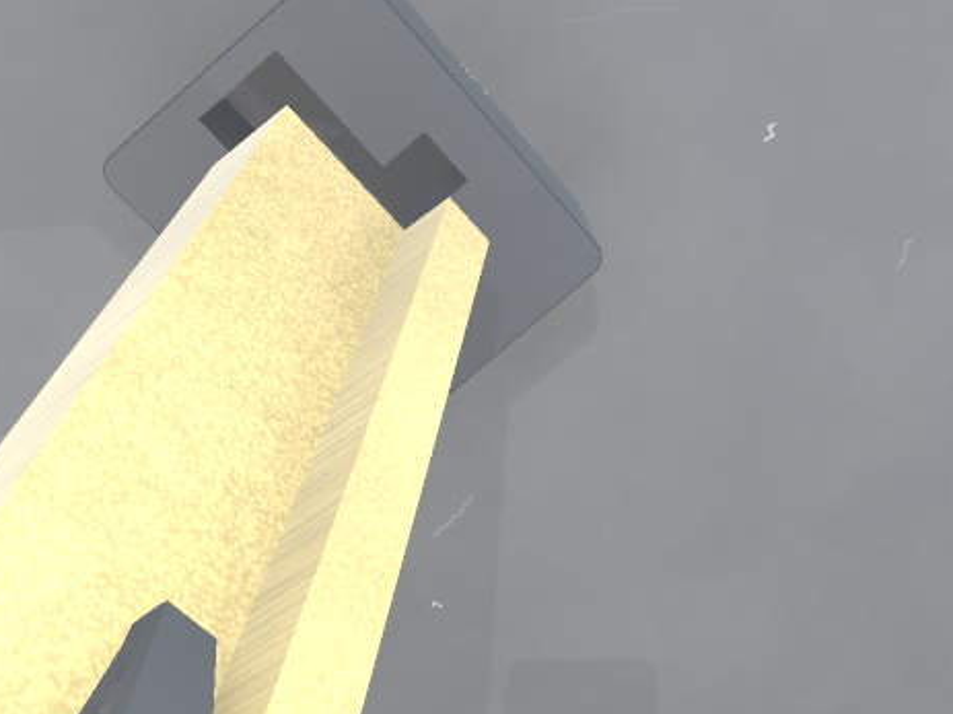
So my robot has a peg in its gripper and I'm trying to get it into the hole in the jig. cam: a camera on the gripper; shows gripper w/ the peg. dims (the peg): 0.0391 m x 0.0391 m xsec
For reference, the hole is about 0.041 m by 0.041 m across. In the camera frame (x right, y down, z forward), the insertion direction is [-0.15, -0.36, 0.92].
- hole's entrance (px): (315, 168)
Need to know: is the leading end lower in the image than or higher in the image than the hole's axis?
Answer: lower
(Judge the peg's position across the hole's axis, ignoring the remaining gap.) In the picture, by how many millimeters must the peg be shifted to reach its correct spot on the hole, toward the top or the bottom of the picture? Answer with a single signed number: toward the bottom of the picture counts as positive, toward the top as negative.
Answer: -4.9 mm
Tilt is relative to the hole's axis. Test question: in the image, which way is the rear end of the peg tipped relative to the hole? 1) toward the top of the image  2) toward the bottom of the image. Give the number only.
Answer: 2
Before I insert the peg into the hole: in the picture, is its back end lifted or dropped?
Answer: Dropped
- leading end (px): (332, 220)
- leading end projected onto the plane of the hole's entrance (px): (343, 193)
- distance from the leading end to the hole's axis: 6.8 mm
